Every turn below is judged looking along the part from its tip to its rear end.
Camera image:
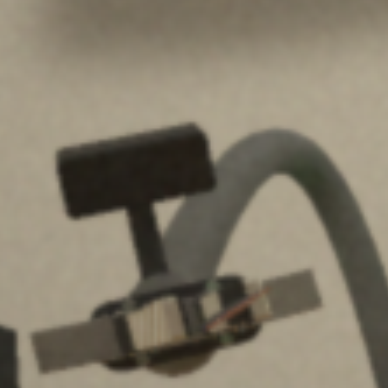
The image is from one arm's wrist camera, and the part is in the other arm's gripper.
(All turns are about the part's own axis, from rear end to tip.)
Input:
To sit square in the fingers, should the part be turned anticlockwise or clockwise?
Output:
clockwise
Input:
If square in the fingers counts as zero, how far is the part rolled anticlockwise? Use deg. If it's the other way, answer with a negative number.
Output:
19
